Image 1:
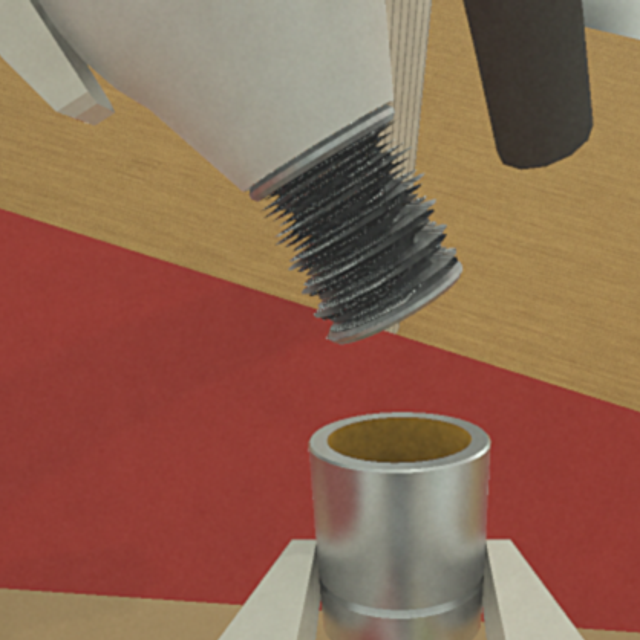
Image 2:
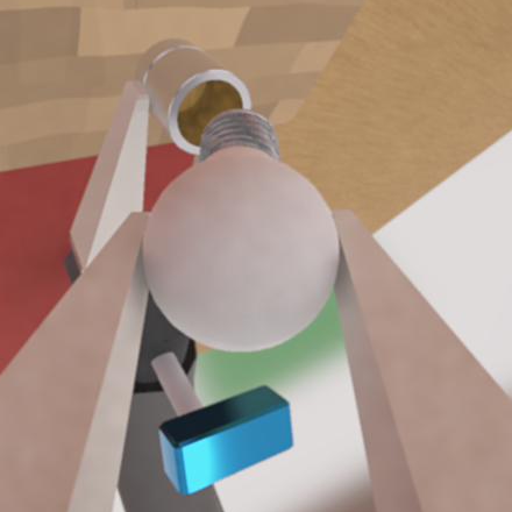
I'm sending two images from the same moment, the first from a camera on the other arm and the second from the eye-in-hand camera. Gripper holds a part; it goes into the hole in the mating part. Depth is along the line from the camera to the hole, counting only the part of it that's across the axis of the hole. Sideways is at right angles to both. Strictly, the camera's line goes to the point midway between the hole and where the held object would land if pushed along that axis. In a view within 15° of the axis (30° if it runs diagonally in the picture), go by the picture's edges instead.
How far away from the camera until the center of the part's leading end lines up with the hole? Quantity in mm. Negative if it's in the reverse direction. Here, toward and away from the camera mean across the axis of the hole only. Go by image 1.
0

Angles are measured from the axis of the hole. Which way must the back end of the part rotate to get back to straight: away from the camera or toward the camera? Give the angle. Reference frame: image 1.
Away from the camera, 4.0°

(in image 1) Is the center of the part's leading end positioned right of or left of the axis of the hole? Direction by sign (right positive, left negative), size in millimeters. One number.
0
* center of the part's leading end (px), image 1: (396, 306)
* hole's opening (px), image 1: (399, 437)
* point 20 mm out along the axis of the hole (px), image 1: (397, 325)
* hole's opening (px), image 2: (210, 114)
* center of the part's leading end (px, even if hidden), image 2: (239, 141)
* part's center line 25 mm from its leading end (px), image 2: (239, 182)
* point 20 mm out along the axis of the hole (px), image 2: (235, 137)
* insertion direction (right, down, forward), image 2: [-0.45, -0.53, 0.72]
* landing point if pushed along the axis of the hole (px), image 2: (210, 115)
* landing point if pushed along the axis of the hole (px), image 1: (398, 438)
